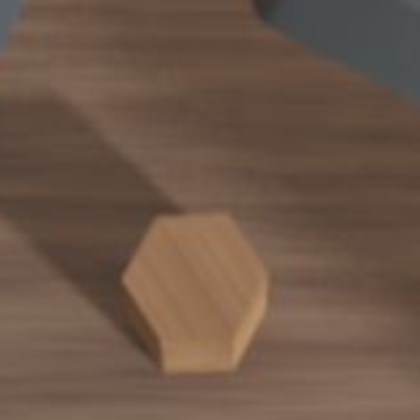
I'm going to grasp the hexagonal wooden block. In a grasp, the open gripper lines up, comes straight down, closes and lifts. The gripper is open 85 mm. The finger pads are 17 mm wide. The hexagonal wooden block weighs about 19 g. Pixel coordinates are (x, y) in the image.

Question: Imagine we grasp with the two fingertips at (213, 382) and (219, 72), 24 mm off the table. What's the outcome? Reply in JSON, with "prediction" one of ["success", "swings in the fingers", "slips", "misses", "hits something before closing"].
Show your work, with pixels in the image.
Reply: Way in: clear.
The fingers overlap it by 12 mm from their tips.
Width at the pads: 32 mm
Once gripped, the pads press on it head-on.
Weight: about 19 g
Center of mass: (195, 295), 6 mm horizontally from the middle of where it's gripped
The pads can hold that.
Answer: {"prediction": "success"}
